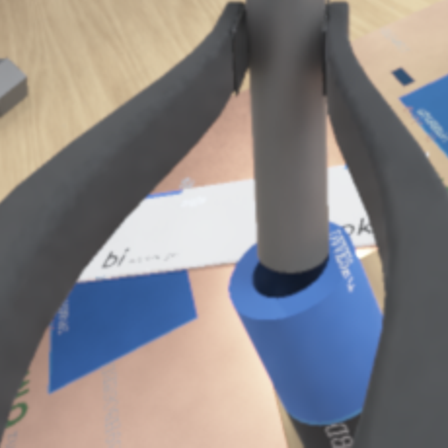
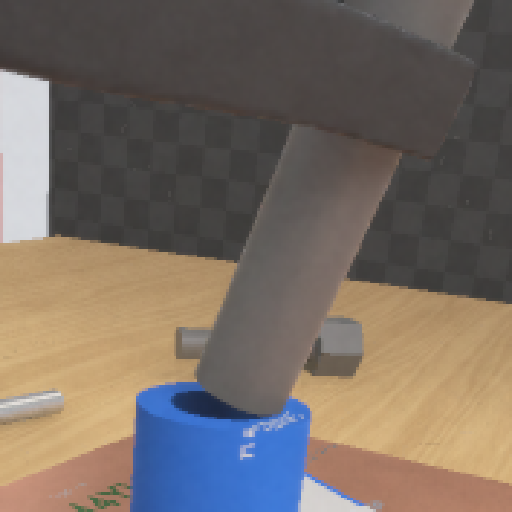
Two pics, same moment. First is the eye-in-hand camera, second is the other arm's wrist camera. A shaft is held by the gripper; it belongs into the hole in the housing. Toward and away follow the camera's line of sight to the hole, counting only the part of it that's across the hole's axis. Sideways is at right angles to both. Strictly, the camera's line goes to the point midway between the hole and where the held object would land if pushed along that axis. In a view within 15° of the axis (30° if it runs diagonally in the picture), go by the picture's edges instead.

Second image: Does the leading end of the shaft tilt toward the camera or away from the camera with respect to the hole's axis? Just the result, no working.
Away
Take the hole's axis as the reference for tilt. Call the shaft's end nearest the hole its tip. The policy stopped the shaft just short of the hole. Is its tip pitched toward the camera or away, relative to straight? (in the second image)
Its tip is pitched away from the camera.
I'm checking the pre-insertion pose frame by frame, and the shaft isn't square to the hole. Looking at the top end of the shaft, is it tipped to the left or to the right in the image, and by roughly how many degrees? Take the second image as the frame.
To the right, about 17°
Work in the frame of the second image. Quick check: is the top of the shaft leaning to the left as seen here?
No.
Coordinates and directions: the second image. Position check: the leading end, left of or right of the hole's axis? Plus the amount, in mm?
2.3 mm right
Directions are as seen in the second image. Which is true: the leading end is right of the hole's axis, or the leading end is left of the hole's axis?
Right
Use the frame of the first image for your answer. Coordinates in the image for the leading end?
(293, 249)
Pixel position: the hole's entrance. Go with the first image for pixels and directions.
(290, 266)
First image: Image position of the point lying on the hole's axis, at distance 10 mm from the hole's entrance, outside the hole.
(275, 231)
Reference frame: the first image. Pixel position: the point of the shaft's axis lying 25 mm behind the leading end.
(290, 147)
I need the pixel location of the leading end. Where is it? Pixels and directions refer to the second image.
(239, 389)
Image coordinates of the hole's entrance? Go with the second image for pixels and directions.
(224, 404)
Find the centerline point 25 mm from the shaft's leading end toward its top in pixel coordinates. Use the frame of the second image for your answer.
(302, 245)
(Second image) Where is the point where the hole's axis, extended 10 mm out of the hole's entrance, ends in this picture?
(229, 343)
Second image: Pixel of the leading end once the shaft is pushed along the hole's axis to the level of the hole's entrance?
(238, 405)
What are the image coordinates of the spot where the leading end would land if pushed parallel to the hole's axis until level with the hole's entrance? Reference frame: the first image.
(297, 258)
